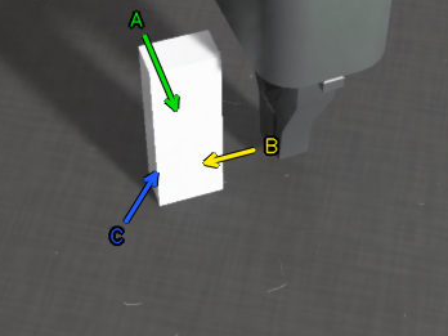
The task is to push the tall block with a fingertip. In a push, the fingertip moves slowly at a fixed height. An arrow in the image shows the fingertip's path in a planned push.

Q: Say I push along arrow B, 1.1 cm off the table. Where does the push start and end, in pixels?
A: From (253, 150) to (205, 162)

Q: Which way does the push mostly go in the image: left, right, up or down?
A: left

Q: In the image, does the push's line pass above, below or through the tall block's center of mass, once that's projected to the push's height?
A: Through it

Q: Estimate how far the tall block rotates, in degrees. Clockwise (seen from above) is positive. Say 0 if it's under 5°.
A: 0
